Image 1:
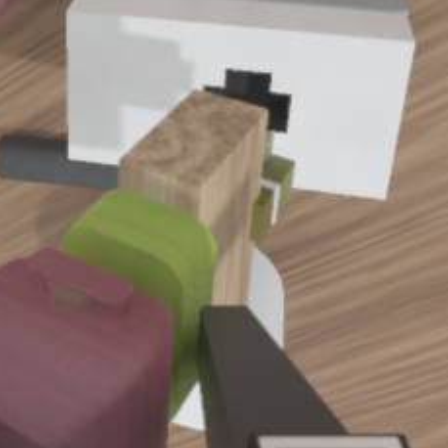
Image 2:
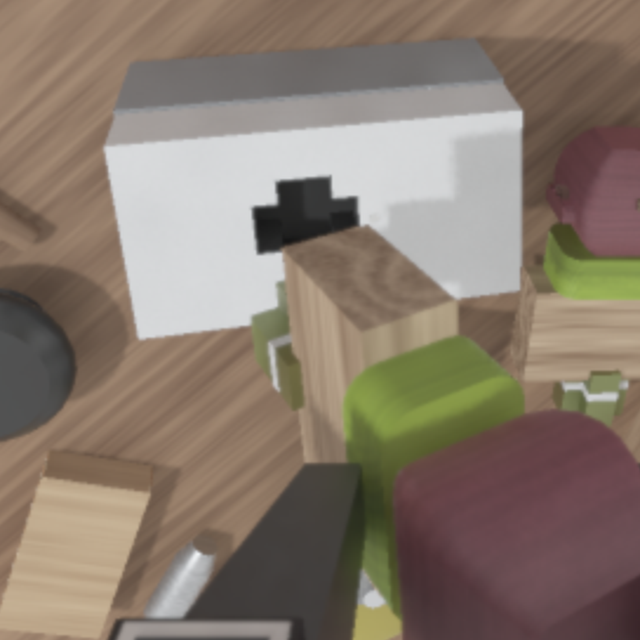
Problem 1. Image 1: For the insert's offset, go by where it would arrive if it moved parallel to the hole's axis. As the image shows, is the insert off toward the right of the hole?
Yes
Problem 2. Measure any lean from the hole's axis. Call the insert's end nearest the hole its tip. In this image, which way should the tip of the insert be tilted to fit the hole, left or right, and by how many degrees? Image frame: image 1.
Left, 20 degrees
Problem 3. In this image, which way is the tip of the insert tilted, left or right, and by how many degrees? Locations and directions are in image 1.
Right, 20 degrees
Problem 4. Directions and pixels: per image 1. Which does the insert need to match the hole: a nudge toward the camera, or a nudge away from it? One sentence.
It needs a nudge away from the camera.
